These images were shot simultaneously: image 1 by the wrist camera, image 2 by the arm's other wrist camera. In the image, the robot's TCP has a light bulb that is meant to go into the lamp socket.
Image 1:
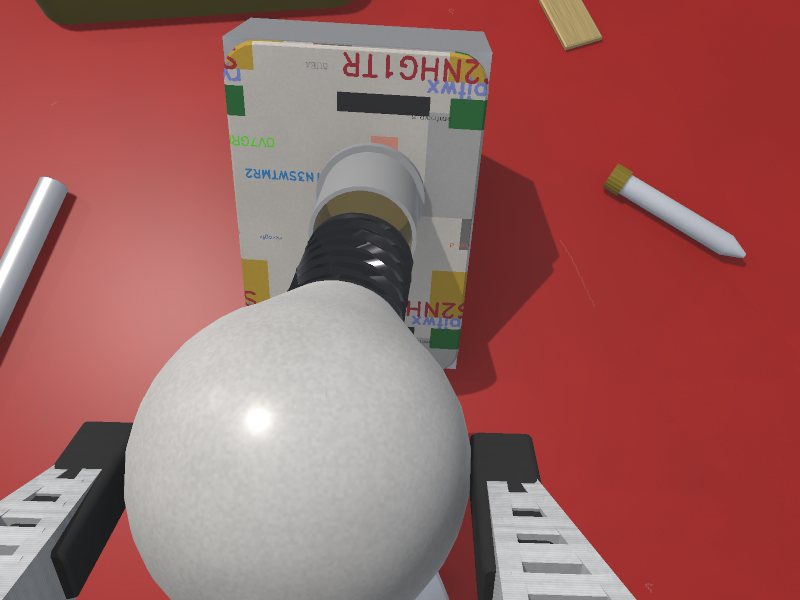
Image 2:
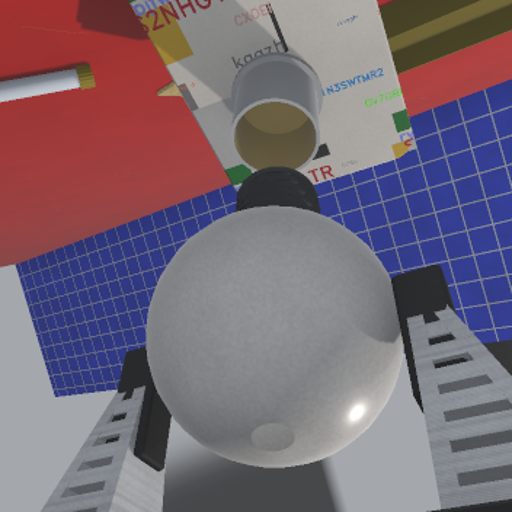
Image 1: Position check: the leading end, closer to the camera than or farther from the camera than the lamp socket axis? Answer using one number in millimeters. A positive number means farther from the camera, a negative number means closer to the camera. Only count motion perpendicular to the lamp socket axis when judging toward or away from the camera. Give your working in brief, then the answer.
Image 1: leading end at (360, 255), lamp socket at (362, 237)
Image 2: leading end at (277, 202), lamp socket at (275, 139)
Let g be the gap along the axis, d the offset away from image 1's camera, and s the offset to the right in image 1
s ≈ 0.4 mm
In image 1 it looks 4.4 mm out along the axis: 0.45 g + 0.89 d = 4.4
In image 2 it looks 18.9 mm out along the axis: 0.53 g - 0.82 d + 0.22 s = 18.9
Solving: g = 24.2 mm, d = -7.3 mm
So: -7.3

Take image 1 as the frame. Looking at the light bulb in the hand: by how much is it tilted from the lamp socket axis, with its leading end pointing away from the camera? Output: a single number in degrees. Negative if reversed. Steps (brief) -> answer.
Leading end at (360, 255)
50 mm back along its center line: (315, 421)
If it were straight, that would be at (333, 393)
The difference has a component of 32.7 px farther from the camera
At about 4.32 px/mm, that's 32.7 / 4.32 = 7.6 mm
Its tail end leans asin(7.6 / 50) = 9° that way, so its leading end points closer to the camera
So: -9

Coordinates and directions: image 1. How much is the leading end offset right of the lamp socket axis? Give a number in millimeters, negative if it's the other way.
0.4

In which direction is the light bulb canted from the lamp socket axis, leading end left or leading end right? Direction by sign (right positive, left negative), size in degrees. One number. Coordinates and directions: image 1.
2
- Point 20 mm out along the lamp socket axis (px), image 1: (355, 273)
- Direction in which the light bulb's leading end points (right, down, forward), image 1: [0.10, -0.64, 0.76]
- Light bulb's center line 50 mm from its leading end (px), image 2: (275, 306)
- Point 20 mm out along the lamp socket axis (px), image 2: (273, 174)
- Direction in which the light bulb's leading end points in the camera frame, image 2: [0.01, -0.55, 0.83]
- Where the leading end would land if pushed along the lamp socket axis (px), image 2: (279, 157)
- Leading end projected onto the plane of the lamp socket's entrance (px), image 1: (368, 213)

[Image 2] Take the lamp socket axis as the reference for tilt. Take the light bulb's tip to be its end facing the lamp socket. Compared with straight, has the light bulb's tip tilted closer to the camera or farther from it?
Farther from the camera.

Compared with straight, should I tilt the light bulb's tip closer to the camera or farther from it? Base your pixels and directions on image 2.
Closer to the camera.
